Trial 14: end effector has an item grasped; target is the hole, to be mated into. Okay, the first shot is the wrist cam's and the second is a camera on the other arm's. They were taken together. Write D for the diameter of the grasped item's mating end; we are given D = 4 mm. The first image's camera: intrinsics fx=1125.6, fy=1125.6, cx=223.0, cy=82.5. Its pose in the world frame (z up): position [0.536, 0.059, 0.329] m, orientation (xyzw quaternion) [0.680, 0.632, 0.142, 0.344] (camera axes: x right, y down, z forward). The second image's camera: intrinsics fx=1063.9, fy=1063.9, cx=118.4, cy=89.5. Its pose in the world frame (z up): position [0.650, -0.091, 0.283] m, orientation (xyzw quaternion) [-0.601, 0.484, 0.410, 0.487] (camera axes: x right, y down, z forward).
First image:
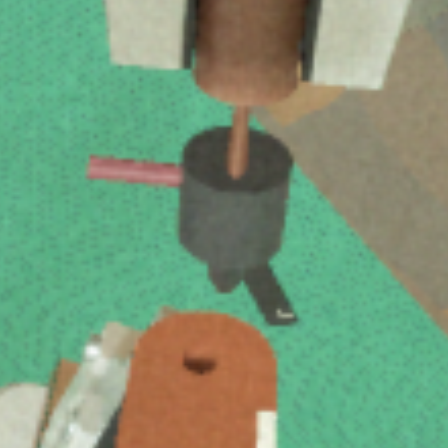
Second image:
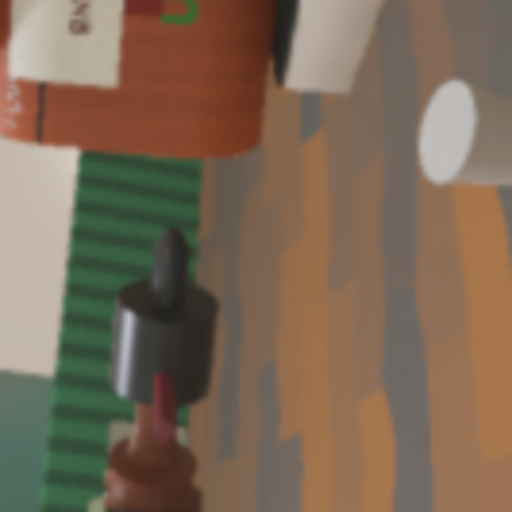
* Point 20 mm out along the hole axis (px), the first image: (211, 232)
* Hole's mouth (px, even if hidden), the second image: (182, 135)
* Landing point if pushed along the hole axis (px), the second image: (183, 129)
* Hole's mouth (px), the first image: (200, 359)
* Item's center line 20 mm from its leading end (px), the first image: (238, 146)
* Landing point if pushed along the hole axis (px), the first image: (217, 360)
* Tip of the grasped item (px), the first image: (224, 288)
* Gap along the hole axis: 11.7 mm

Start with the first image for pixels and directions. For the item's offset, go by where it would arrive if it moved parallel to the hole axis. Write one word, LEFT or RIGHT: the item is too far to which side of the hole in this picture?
RIGHT

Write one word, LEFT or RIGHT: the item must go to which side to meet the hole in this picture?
LEFT
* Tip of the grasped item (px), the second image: (174, 231)
